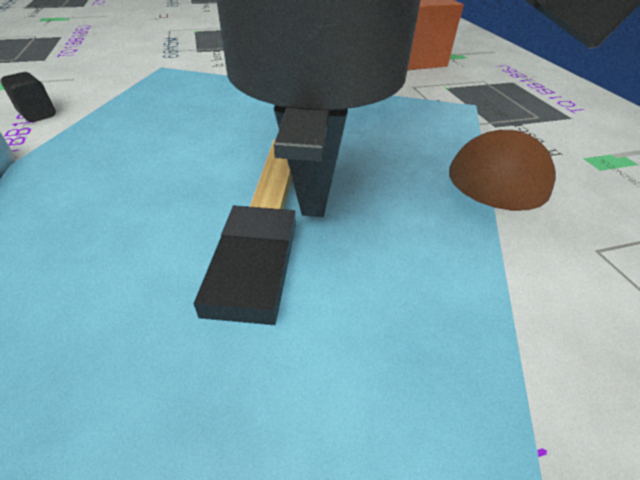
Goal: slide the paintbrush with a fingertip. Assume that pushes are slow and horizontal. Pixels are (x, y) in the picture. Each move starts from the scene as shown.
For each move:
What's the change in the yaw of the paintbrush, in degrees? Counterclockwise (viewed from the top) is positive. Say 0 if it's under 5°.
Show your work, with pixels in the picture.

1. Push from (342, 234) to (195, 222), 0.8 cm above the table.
Center of mass: (263, 220)
Looking along the push, its line passes 0.8 cm left of the center of mass.
Pushing on the left turns it clockwise.
Answer: -33

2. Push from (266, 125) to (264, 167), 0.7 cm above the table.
Center of mass: (263, 220)
The line of the push goes through the center of mass.
That leaves almost no lever to turn it.
Answer: 0

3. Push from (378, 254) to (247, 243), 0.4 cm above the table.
Center of mass: (263, 220)
Looking along the push, its line passes 1.9 cm left of the center of mass.
Pushing on the left turns it clockwise.
Answer: -20

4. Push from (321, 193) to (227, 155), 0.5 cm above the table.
Center of mass: (263, 220)
Looking along the push, its line passes 4.3 cm right of the center of mass.
Pushing on the right turns it counterclockwise.
Answer: 31

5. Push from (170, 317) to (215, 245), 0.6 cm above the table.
Center of mass: (263, 220)
Looking along the push, its line passes 1.8 cm left of the center of mass.
The fingertip meets that side 82° from head-on, so it slides along it, and the force ends up near the center of mass.
Answer: 0
